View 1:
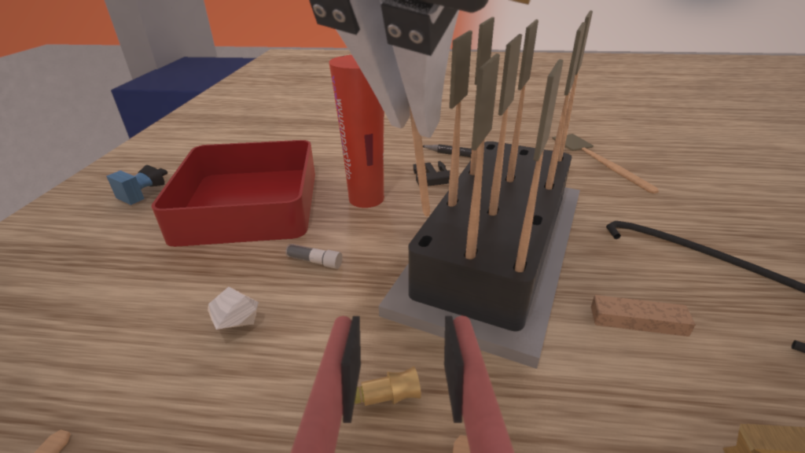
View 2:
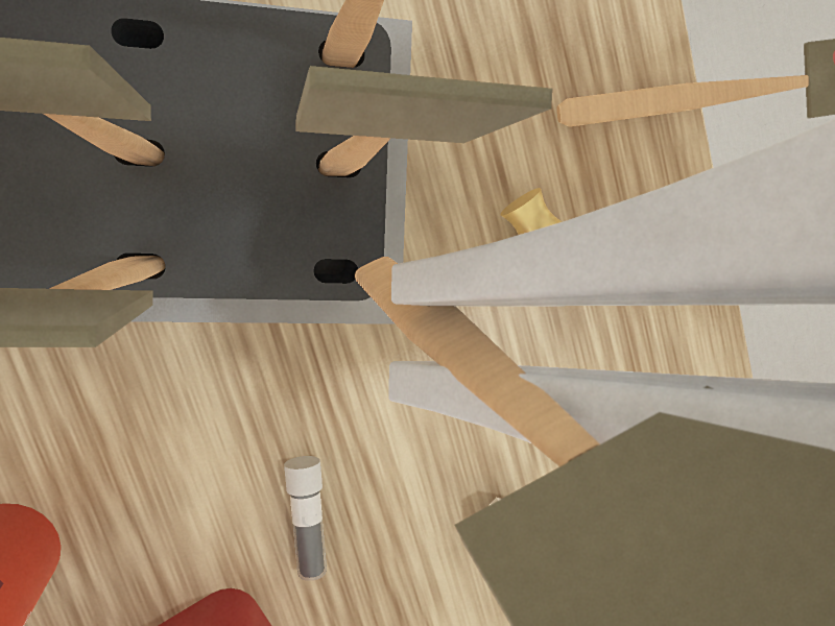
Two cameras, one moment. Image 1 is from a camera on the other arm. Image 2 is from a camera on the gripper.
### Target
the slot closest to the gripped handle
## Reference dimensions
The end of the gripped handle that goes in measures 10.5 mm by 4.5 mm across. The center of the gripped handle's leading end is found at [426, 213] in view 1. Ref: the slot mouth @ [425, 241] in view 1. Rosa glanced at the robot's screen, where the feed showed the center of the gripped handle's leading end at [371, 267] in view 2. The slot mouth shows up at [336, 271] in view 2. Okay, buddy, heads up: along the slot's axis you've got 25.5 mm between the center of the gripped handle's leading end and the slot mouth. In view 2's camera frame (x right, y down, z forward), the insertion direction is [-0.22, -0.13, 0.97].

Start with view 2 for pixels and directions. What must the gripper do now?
Swing the gripped handle's rear end 3° to the left and 7° toward the top of the picture, pivoting on its leading end. Twist it 27° clockwise, as seen from its rear end. Shift the gripped handle 7 mm to the left and 3 mm toward the bottom of the picture. Then guide it straight in.
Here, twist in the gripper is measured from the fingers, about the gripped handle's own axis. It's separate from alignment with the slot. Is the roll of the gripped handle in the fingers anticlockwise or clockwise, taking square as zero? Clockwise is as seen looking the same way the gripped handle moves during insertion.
anticlockwise
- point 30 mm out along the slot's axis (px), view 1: [426, 201]
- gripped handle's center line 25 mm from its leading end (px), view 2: [394, 288]
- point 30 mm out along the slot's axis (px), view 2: [348, 280]
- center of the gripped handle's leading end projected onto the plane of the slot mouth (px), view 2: [358, 261]
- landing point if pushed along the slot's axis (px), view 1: [425, 247]
